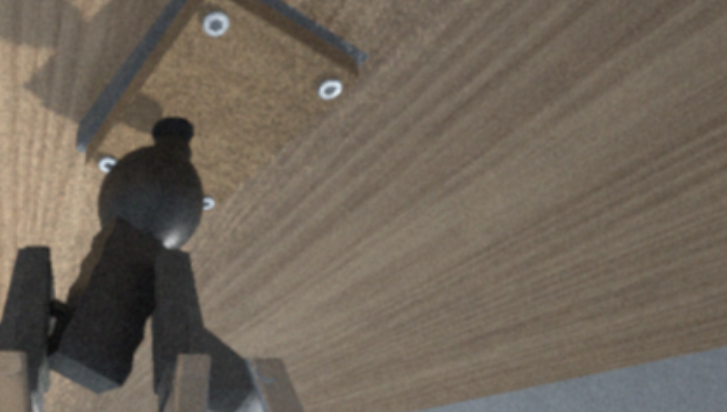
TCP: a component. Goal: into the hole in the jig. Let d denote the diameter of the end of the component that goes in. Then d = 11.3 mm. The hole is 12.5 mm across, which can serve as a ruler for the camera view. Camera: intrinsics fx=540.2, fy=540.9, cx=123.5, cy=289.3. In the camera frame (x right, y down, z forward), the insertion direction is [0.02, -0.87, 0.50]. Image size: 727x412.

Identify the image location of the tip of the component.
[173, 148]
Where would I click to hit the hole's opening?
[172, 132]
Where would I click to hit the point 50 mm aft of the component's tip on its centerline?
[112, 295]
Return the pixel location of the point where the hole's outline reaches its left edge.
[151, 134]
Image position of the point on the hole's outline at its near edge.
[172, 115]
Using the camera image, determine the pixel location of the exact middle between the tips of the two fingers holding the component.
[103, 271]
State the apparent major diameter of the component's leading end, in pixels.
38 px
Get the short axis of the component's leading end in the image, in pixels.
27 px
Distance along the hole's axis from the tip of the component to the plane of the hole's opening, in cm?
0.60 cm
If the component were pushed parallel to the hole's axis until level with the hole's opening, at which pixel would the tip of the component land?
[172, 133]
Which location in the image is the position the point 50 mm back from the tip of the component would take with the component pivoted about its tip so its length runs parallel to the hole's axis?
[179, 305]
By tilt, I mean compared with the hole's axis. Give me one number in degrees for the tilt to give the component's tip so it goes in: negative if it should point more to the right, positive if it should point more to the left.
+18°
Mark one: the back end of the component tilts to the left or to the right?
left
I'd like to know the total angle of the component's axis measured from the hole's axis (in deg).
19 degrees
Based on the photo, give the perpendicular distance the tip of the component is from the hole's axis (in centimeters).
0.02 cm
